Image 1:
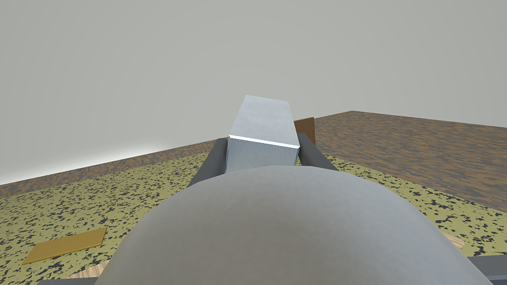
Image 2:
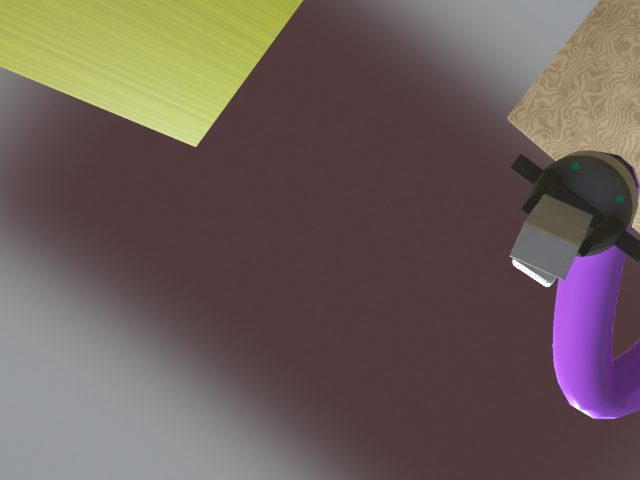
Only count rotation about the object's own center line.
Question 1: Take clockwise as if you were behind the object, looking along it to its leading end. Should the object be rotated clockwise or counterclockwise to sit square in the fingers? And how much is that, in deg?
counterclockwise, 12°
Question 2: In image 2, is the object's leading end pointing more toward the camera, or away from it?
toward
